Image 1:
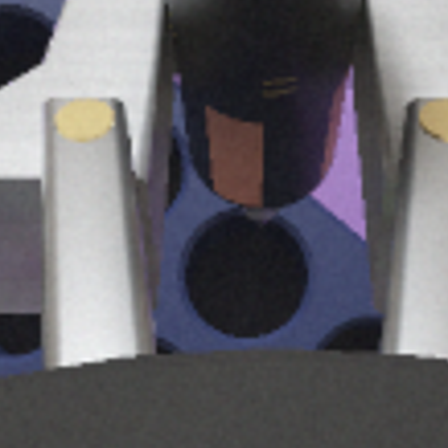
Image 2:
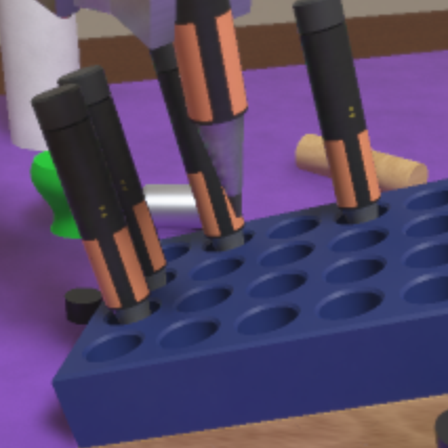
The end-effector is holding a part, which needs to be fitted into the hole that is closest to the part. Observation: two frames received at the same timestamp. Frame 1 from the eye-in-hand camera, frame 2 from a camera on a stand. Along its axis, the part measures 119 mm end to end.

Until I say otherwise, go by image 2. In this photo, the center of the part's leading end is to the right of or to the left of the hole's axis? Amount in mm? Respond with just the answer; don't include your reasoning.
0 mm

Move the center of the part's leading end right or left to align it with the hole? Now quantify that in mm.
0 mm

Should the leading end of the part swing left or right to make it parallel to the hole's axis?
Right

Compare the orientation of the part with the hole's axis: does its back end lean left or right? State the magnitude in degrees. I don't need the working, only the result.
4° right

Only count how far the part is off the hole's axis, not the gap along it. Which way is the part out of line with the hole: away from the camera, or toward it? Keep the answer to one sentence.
It is out of line toward the camera.

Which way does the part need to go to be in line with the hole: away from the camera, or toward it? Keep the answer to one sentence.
It needs to go away from the camera.

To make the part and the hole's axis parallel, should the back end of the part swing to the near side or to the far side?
Far side

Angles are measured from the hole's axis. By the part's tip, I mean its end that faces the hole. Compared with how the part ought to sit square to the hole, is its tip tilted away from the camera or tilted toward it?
Away from the camera
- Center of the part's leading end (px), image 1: (260, 219)
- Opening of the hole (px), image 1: (246, 275)
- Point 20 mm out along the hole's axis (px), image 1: (246, 264)
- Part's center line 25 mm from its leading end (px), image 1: (261, 166)
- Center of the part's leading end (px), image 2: (238, 216)
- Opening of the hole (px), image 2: (266, 317)
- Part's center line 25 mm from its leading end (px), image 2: (224, 145)
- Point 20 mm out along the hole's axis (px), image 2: (252, 267)
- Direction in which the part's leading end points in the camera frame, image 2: [0.18, 0.77, 0.61]
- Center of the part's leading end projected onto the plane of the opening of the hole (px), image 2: (268, 323)
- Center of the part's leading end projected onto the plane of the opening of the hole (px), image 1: (258, 248)

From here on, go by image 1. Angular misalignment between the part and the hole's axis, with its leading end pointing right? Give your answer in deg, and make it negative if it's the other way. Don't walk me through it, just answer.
0
